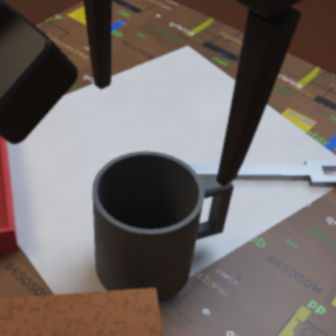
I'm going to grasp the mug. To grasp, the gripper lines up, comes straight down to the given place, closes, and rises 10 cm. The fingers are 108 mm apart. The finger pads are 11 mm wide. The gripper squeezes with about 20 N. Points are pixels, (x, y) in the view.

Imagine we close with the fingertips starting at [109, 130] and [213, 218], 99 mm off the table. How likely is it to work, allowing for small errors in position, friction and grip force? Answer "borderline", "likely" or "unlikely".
unlikely
